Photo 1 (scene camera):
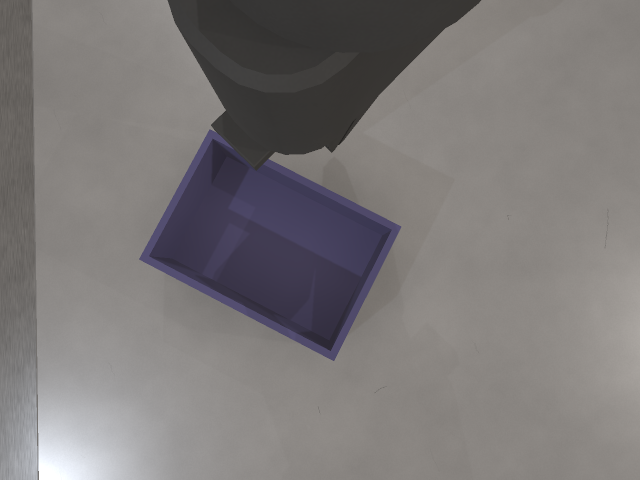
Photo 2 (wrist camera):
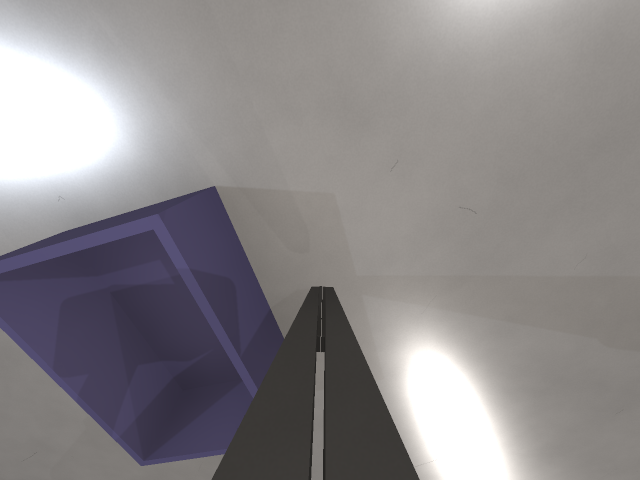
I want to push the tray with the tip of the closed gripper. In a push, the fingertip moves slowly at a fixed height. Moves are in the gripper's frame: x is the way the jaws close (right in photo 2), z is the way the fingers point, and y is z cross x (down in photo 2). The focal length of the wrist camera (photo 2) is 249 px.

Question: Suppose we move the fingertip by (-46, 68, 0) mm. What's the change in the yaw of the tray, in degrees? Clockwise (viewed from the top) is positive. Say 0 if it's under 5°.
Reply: 32
